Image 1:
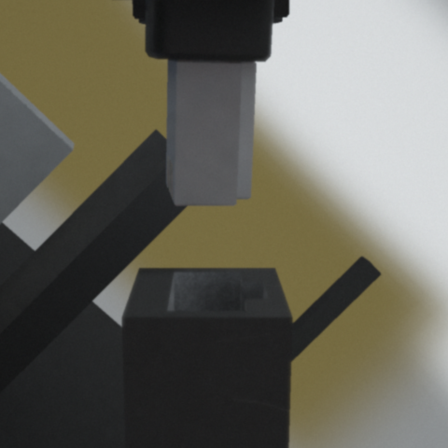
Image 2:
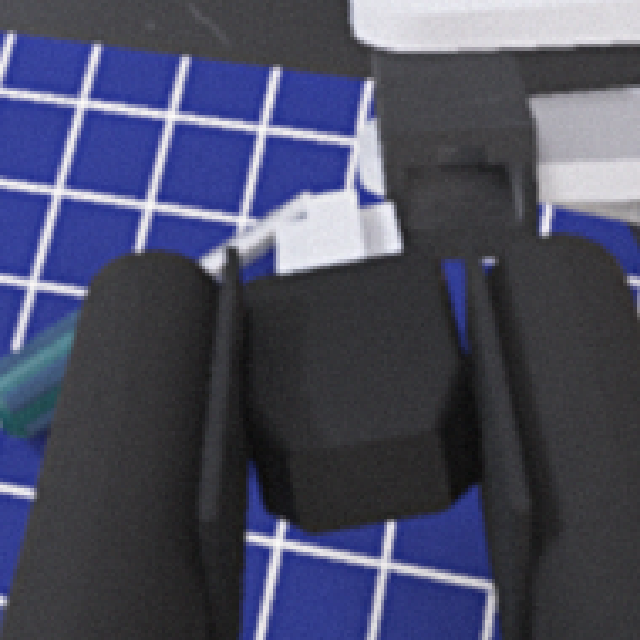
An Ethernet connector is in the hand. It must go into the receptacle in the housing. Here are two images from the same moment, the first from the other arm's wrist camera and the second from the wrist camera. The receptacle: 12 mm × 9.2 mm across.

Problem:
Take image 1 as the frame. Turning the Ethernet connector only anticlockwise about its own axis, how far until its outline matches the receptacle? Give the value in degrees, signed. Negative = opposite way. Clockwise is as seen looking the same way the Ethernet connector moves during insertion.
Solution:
-8
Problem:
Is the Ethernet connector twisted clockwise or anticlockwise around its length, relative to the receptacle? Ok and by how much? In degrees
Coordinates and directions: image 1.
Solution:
anticlockwise, 8°
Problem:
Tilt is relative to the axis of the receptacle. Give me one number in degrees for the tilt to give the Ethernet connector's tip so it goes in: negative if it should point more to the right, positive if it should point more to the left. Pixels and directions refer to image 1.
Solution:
-2°
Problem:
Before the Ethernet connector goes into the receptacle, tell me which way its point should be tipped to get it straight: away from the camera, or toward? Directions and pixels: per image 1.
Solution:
Toward
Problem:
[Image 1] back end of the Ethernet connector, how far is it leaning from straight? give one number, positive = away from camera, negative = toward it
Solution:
-2°
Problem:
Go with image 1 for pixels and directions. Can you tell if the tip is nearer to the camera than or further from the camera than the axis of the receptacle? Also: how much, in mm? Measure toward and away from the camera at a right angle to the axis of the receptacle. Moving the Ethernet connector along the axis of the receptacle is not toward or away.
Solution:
further, 12.9 mm
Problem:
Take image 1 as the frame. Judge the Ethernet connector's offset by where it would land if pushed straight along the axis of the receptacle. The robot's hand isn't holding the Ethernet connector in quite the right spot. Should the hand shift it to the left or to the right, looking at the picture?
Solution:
It should shift it to the right.
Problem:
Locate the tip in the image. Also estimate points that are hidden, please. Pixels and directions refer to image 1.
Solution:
[198, 194]
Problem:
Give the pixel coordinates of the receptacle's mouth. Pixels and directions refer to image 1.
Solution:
[207, 289]
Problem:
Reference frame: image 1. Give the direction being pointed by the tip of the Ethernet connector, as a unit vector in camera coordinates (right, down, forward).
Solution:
[-0.03, 0.97, 0.25]
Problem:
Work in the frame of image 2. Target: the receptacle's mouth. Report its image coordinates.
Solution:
[463, 196]
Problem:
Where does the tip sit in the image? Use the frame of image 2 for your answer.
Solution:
[339, 242]
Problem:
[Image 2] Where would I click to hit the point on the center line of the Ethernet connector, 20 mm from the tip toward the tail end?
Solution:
[352, 343]
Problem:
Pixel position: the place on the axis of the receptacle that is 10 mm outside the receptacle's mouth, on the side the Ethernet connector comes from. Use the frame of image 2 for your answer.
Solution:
[473, 241]
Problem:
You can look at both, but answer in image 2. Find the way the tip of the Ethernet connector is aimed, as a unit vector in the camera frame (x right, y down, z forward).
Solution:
[-0.01, -0.30, 0.96]
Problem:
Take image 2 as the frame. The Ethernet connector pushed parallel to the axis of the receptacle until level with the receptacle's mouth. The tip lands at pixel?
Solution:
[338, 210]
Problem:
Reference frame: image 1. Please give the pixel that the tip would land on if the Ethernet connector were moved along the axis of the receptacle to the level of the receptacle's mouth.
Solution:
[199, 255]
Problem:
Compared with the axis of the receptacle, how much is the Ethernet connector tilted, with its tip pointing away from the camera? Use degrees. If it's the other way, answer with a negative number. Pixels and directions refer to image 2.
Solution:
1
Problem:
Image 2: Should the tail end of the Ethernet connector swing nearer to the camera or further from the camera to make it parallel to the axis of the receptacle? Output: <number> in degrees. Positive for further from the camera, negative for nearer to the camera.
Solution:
1
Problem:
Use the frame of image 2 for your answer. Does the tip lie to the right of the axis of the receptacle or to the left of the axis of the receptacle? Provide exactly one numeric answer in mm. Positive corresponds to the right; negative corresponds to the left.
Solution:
-13.0
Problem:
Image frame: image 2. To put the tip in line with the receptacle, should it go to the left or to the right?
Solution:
right
